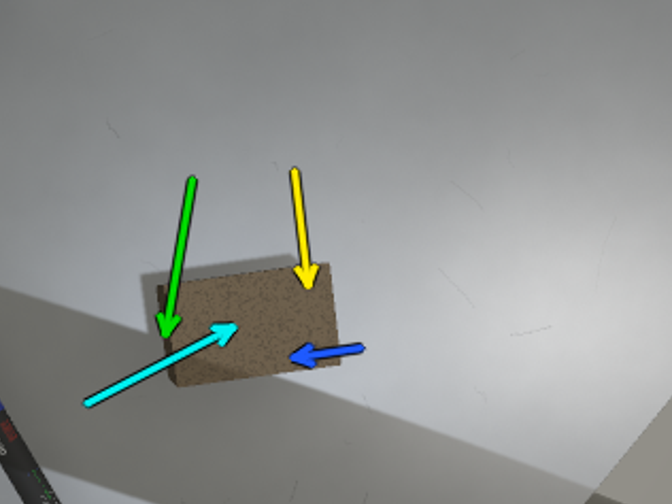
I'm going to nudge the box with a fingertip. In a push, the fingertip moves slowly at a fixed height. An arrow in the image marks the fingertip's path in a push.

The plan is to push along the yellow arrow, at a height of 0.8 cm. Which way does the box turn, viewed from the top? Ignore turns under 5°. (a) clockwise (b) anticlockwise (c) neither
a
